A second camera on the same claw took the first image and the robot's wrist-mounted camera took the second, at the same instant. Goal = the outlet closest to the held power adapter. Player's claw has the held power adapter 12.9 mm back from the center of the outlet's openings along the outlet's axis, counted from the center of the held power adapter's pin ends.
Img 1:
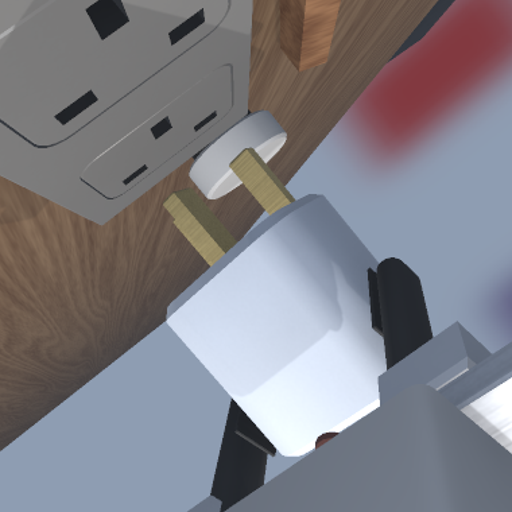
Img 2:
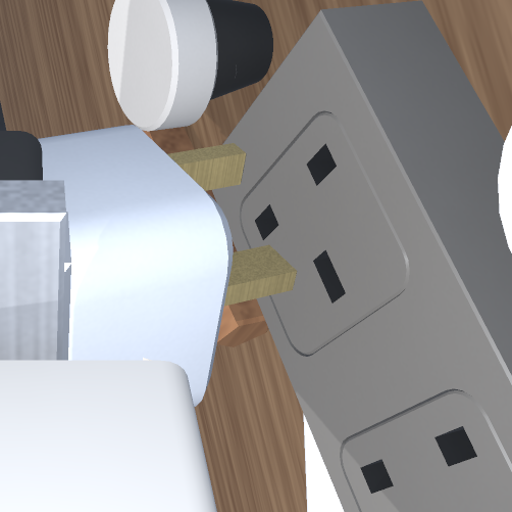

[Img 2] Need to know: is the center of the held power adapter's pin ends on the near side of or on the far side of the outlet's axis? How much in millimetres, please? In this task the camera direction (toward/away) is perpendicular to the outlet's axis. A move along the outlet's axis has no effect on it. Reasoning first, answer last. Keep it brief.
Img 2: tip at (258, 242), outlet at (312, 240)
Img 1: tip at (192, 189), outlet at (165, 137)
Let g be the gap along the axis, d the offset away from img 2's camera, and s the offset downward in img 2
s ≈ -1.2 mm
In img 2 it looks 9.0 mm out along the axis: 0.82 g + 0.58 d = 9.0
In img 1 it looks -3.0 mm across the axis (right is positive): 0.91 d + 0.42 s = -3.0
Solving: g = 12.9 mm, d = -2.7 mm
Answer: 2.7 mm to the near side
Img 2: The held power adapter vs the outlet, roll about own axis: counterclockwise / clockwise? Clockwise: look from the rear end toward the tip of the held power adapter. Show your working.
Across its tip, its midline runs from (245, 305) to (273, 173)
Matched to the outlet, that would run from (226, 275) to (296, 204)
So it's rolled about 30° counterclockwise
Answer: Counterclockwise
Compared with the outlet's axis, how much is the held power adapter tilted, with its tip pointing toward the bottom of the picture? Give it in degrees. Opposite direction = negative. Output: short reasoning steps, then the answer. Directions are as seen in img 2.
Tip at (258, 242)
30 mm back along its center line: (104, 275)
If it were straight, that would be at (103, 271)
The difference has a component of 4.4 px toward the bottom of the picture
At about 6.04 px/mm, that's 4.4 / 6.04 = 0.7 mm
Its rear end leans asin(0.7 / 30) = 1° that way, so its tip points toward the top of the picture
Answer: -1
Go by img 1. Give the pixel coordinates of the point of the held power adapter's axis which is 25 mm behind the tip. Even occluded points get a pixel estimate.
(261, 271)
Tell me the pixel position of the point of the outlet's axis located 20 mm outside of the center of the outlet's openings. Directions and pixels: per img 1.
(221, 205)
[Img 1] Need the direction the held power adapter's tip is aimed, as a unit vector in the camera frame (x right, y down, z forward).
[-0.64, -0.77, -0.10]
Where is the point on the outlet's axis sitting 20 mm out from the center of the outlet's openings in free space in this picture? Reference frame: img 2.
(217, 257)
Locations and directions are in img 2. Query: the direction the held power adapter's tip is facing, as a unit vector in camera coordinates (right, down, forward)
[0.94, -0.18, 0.30]
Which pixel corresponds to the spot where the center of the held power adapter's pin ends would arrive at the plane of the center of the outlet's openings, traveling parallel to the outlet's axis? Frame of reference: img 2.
(320, 231)
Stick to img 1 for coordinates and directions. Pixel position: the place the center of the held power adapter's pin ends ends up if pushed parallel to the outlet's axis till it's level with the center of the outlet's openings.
(155, 145)
